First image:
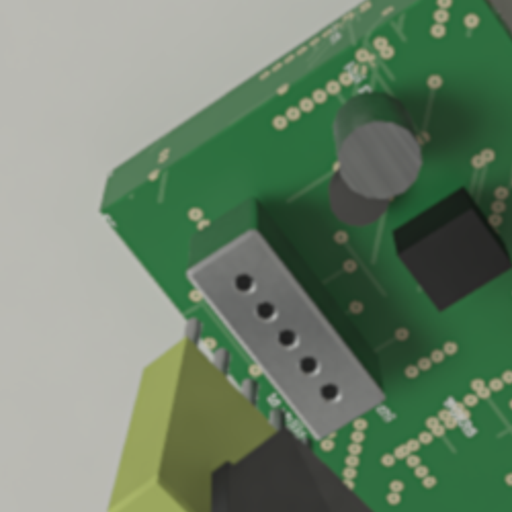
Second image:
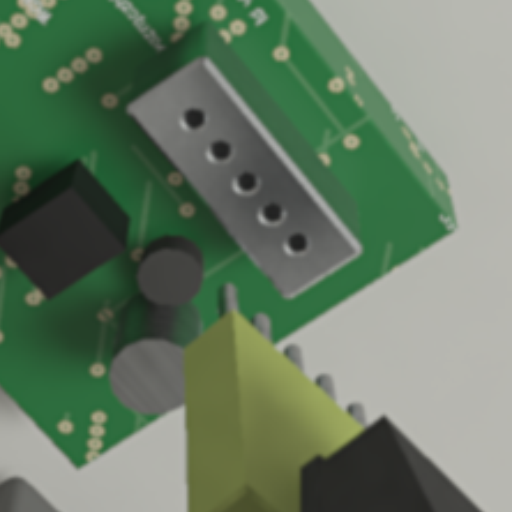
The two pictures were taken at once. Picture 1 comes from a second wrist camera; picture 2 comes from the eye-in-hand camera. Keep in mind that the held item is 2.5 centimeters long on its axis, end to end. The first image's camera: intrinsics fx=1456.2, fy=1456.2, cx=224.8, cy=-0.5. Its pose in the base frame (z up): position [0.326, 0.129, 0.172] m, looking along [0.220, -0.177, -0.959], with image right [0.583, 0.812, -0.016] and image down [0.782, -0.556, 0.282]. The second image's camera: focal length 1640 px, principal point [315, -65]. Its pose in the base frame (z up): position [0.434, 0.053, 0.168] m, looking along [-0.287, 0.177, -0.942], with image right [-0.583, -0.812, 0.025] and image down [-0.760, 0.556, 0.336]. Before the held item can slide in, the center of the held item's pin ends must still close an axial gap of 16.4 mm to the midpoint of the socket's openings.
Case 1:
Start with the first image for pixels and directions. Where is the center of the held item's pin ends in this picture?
[250, 385]
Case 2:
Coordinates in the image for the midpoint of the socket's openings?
[287, 339]
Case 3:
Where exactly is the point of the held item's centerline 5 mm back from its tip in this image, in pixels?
[246, 419]
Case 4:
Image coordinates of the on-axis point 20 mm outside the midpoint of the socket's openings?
[293, 465]
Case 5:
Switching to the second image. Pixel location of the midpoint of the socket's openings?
[246, 183]
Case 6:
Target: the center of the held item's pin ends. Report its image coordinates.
[292, 351]
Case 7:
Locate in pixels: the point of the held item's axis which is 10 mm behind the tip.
[303, 438]
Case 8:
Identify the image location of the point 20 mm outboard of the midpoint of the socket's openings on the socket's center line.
[242, 321]
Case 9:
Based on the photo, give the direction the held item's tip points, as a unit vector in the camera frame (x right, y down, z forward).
[-0.09, -0.34, 0.94]
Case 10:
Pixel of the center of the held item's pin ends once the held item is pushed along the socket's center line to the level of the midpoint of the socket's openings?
[290, 236]
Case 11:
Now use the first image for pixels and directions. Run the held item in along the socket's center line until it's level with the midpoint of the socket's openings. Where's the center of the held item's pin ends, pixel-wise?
[250, 291]
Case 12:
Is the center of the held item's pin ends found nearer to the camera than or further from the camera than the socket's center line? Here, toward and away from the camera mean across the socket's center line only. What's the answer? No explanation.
nearer
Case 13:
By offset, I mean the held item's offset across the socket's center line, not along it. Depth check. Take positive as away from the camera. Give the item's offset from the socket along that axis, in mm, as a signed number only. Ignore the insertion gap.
-5
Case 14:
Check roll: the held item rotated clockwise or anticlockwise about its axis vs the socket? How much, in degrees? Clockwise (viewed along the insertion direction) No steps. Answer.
anticlockwise, 6°
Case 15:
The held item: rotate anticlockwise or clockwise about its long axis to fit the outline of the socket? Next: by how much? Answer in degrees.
clockwise, 6°
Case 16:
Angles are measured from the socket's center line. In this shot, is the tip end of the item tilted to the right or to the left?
It's tilted to the right.
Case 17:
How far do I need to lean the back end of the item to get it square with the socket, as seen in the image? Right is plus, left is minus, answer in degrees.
4°
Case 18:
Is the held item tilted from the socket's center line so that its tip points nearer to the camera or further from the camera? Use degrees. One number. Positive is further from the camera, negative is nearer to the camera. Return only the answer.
0
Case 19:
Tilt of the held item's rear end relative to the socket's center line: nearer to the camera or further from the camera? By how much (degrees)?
0°
